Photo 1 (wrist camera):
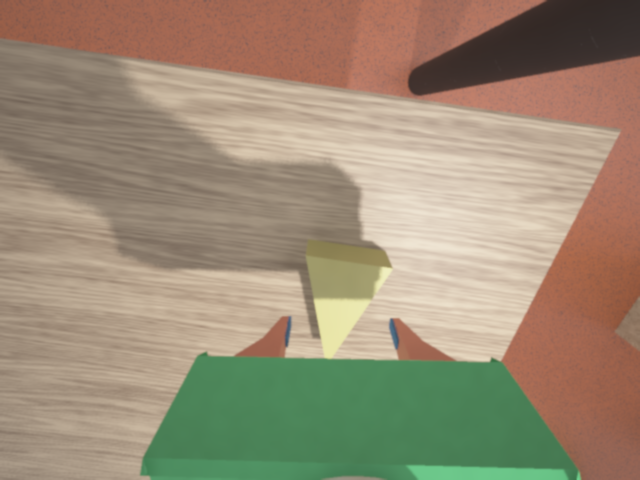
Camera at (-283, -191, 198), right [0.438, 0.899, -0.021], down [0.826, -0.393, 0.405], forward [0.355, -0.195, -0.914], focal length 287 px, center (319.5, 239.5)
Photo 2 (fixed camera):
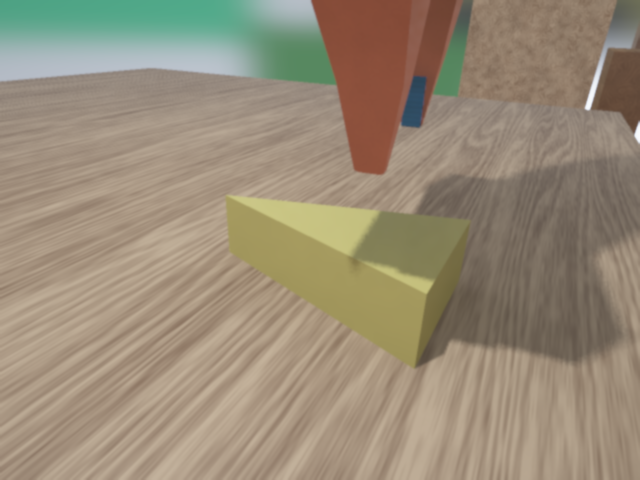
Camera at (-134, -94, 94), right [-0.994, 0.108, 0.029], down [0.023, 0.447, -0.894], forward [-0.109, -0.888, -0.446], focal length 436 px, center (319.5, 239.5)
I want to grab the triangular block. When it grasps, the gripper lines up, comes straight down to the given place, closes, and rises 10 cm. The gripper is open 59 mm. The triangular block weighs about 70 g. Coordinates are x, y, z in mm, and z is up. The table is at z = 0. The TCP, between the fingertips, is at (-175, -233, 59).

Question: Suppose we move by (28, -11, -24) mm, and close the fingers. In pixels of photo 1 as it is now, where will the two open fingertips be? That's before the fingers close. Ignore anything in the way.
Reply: (300, 331) and (382, 332)

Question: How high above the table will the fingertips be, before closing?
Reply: 34 mm

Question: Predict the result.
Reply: The fingers miss it, and close on air.
